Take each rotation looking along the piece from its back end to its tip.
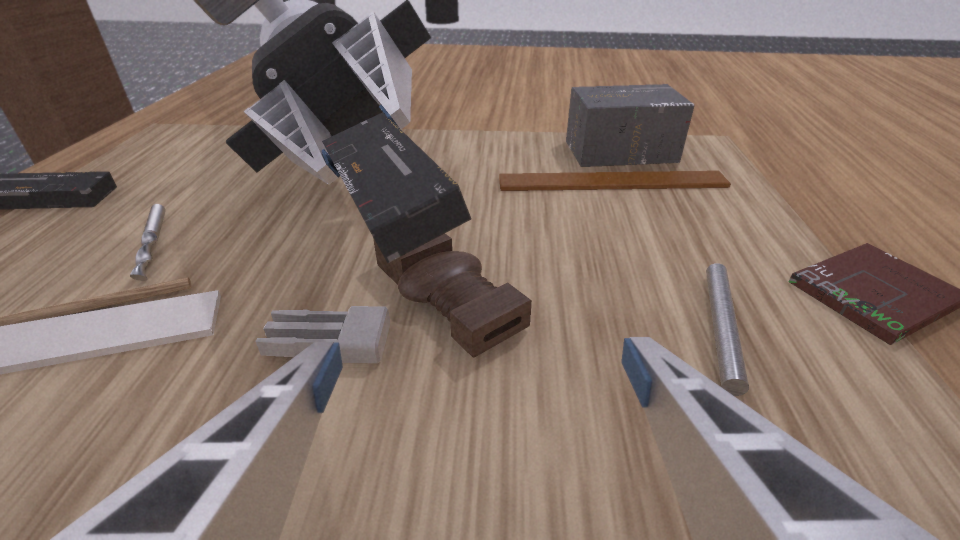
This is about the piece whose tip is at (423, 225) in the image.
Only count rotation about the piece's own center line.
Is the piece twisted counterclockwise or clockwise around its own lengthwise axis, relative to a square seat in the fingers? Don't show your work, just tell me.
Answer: counterclockwise
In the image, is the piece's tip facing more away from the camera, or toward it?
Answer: toward
